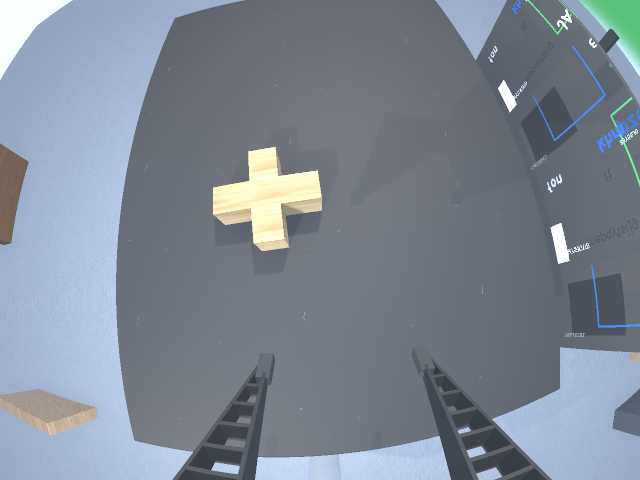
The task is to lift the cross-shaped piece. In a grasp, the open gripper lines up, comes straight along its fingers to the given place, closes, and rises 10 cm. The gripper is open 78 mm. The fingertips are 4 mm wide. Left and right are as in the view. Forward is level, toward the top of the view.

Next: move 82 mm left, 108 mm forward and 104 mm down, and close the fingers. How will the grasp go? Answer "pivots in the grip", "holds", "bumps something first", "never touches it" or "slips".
holds

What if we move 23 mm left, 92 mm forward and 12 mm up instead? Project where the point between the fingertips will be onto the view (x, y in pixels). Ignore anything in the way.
[303, 190]

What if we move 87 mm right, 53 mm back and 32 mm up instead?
[505, 439]
